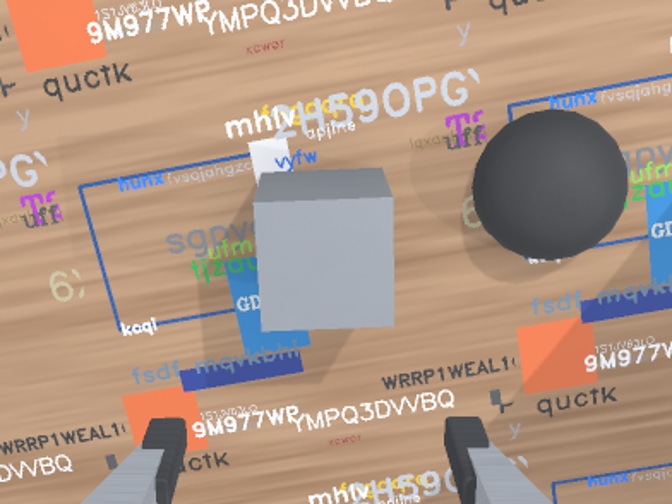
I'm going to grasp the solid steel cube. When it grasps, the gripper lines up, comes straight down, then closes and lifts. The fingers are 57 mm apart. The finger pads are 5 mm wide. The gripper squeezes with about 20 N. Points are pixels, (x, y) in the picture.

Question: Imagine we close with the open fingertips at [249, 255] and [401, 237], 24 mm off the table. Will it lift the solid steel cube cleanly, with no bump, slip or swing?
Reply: Yes.
